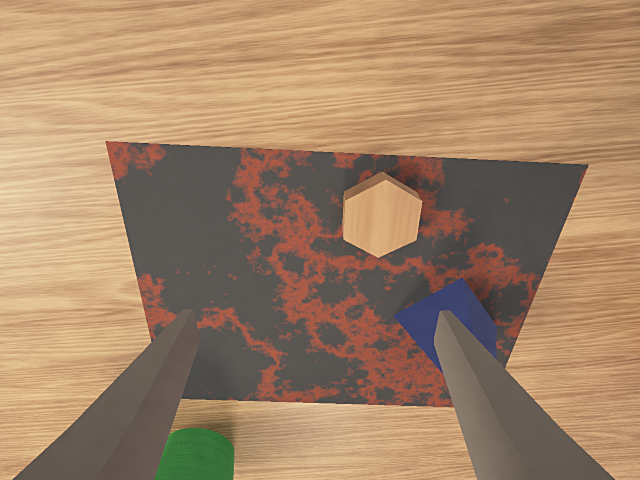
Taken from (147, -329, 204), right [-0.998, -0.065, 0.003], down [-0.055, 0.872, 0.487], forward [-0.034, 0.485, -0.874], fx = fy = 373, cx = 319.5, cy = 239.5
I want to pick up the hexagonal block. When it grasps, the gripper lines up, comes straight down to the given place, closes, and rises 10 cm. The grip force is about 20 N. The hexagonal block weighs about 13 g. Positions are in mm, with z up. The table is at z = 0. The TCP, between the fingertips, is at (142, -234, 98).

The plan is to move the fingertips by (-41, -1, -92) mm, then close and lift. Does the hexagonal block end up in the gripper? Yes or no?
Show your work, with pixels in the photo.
Open fingertips: (311, 219) and (462, 220)
Their height above the table: 6 mm
Way in: clear.
The fingers overlap it by 7 mm from their tips.
Width at the pads: 41 mm
Once gripped, the pads press on it head-on.
Weight: about 13 g
Center of mass: (380, 215), 3 mm horizontally from the middle of where it's gripped
The pads can hold that.
Answer: Yes

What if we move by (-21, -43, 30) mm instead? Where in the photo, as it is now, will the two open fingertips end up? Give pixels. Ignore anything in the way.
(232, 280) and (593, 282)
